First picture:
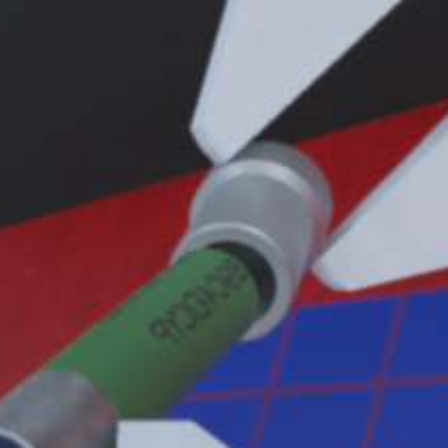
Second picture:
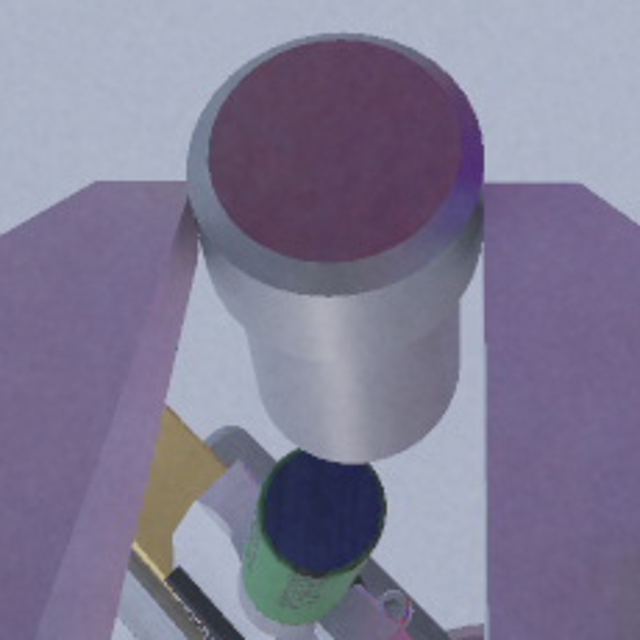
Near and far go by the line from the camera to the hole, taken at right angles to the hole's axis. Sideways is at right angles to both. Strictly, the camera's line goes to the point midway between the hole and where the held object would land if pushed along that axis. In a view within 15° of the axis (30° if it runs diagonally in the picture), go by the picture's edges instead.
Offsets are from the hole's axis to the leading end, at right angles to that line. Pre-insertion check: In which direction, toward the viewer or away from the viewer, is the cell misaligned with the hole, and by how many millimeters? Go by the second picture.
Toward the viewer, 3.9 mm
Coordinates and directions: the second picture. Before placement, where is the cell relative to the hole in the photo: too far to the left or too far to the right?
It's too far to the left.
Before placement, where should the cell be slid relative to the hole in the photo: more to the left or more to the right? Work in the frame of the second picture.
It should be slid more to the right.
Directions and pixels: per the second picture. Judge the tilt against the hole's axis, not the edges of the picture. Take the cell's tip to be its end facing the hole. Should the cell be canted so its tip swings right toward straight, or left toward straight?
Left
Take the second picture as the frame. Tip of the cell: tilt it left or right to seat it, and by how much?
Left by 6.4°
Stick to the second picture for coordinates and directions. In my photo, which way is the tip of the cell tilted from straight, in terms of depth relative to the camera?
Toward the camera
